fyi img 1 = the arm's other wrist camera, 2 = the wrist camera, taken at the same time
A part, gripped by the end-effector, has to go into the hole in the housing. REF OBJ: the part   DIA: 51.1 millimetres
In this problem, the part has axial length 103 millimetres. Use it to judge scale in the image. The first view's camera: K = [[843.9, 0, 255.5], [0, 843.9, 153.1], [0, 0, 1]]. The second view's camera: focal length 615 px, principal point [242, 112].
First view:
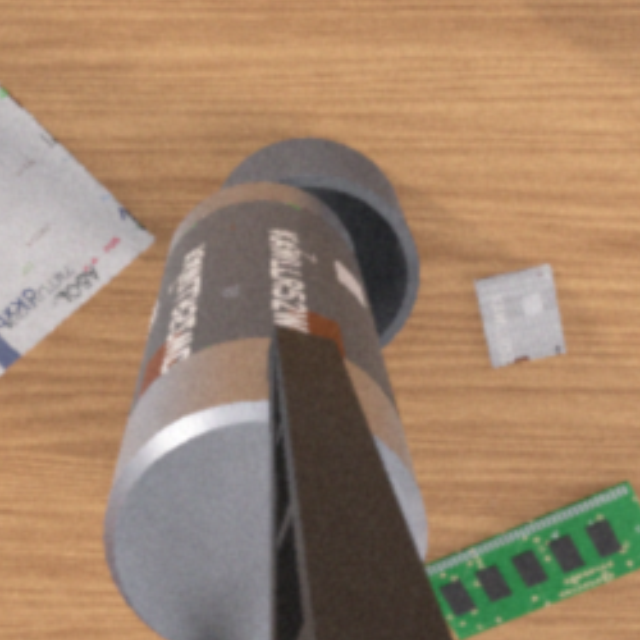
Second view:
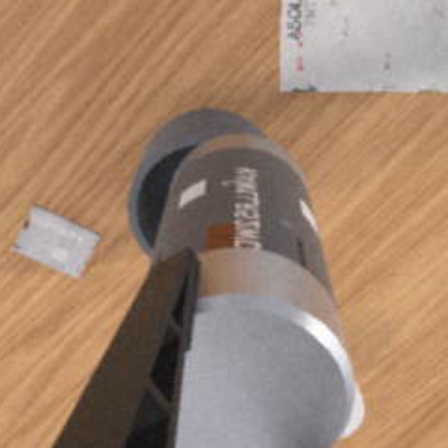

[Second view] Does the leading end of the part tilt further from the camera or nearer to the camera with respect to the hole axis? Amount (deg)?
Nearer, 1°
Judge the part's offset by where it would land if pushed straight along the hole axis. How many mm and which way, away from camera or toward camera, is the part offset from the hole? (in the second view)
7.4 mm toward the camera.
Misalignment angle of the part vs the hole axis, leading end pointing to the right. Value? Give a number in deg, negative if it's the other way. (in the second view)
+1
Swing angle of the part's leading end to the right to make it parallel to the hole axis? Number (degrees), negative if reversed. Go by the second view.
-1
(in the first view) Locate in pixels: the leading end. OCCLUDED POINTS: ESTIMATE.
[261, 268]
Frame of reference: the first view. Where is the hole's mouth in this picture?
[310, 278]
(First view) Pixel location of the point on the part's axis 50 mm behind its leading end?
[262, 366]
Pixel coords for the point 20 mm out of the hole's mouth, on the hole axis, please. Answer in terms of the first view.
[312, 312]
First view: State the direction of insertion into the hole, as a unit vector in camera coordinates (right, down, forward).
[0.03, -0.29, 0.96]
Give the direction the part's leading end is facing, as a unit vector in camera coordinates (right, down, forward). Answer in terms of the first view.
[0.00, -0.29, 0.96]
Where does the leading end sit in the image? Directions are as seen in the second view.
[239, 196]
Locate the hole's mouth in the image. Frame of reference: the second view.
[206, 210]
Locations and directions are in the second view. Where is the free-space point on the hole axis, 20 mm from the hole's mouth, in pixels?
[204, 234]
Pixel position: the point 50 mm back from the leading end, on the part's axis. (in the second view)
[238, 268]
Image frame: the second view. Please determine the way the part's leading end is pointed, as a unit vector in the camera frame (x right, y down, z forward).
[0.00, -0.29, 0.96]
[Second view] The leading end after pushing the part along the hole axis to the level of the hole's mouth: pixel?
[239, 193]
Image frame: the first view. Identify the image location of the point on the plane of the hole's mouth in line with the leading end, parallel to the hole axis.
[261, 263]
